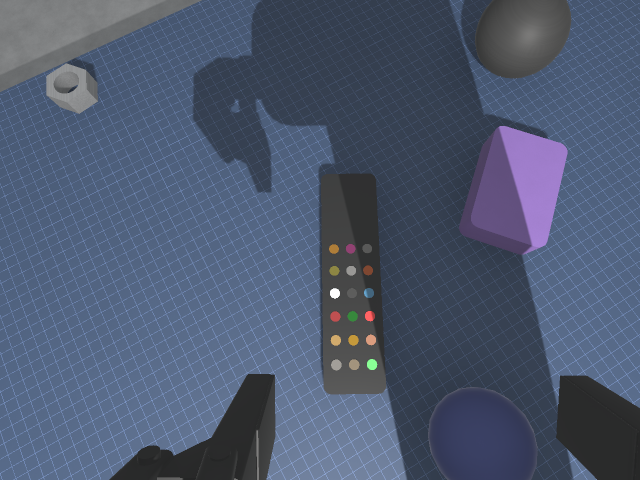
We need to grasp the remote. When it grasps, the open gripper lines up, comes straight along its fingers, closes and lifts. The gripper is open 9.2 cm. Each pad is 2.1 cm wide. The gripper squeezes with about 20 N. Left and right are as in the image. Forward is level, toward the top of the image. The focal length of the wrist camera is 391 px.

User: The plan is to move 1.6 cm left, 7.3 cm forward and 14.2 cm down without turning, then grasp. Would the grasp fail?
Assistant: No
